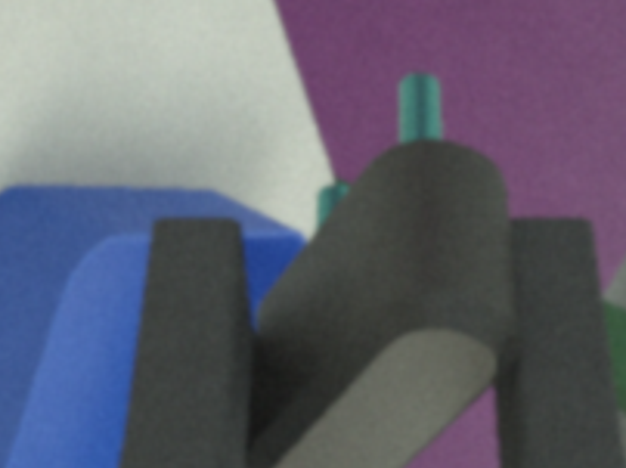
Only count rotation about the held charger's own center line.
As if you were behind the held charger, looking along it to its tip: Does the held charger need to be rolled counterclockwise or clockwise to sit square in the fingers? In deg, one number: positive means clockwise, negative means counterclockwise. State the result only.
-30
